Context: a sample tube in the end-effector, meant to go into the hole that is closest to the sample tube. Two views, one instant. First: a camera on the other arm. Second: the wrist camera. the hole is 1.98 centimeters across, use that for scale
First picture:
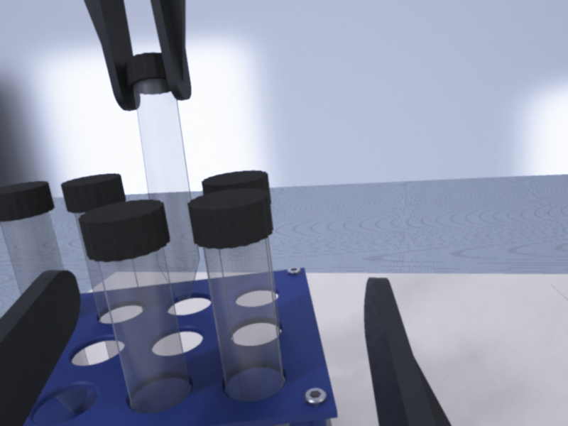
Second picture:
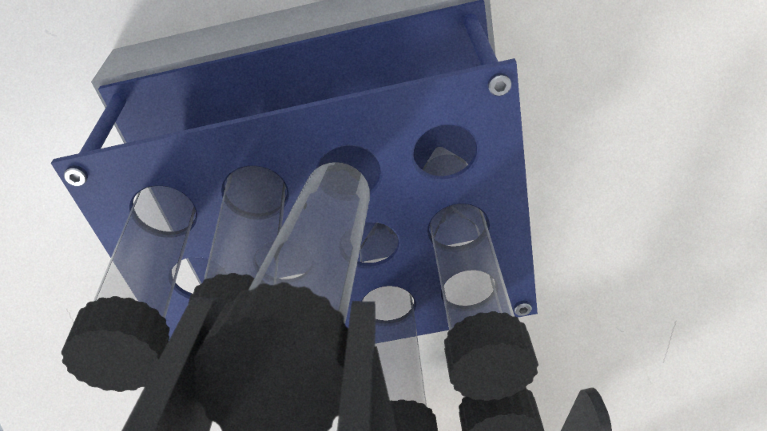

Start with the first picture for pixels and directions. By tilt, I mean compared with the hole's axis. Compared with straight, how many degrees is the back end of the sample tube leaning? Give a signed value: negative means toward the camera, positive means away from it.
+19°

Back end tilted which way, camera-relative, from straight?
Away from the camera.

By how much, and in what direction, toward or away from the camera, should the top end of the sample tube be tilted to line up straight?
19° toward the camera

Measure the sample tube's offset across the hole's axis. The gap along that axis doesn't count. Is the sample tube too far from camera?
Yes

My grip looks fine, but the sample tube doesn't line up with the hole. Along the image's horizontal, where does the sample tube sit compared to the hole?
To the left of it.

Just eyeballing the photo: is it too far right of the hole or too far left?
It's too far left.

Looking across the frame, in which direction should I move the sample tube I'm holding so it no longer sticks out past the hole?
To the right.

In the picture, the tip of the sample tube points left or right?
left
